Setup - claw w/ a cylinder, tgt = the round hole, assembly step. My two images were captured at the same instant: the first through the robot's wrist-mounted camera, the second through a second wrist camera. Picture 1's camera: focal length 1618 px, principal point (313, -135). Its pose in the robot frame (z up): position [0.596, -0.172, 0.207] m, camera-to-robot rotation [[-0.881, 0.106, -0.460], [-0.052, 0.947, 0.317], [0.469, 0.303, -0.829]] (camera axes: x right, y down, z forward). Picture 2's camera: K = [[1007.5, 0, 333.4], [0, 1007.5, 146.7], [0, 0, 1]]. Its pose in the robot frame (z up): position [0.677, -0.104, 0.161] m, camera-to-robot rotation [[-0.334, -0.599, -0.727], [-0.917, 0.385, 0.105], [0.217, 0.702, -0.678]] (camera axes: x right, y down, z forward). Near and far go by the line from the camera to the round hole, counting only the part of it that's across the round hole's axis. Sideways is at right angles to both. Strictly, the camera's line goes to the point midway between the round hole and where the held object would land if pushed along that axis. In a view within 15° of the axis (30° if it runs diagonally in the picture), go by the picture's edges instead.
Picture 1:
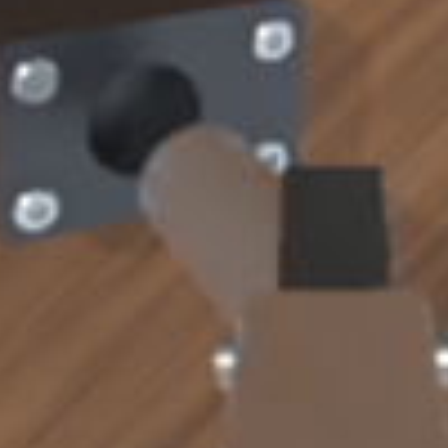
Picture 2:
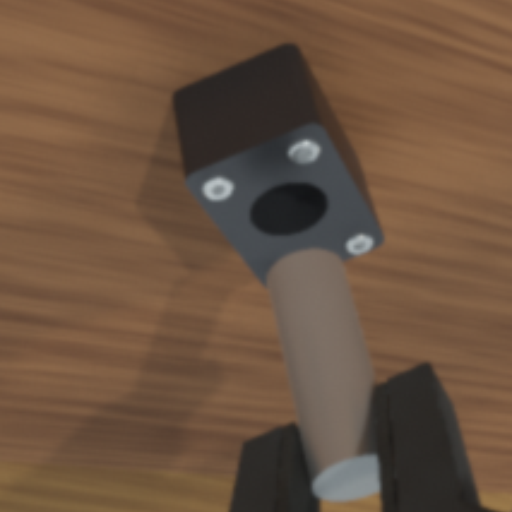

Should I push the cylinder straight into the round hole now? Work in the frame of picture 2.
Yes. It's lined up and straight, so guide it straight in.
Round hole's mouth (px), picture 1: (145, 120)
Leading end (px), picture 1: (195, 180)
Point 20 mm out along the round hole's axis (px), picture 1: (206, 189)
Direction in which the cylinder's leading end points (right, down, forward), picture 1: [-0.47, -0.30, 0.83]
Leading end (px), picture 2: (305, 274)
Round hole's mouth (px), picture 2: (289, 209)
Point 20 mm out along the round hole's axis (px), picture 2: (308, 285)
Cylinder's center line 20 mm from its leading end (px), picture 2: (326, 359)
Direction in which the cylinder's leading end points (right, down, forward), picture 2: [-0.22, -0.70, 0.68]
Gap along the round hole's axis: 0.0173 m
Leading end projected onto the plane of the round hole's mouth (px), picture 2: (288, 209)
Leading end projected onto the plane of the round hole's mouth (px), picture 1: (143, 121)
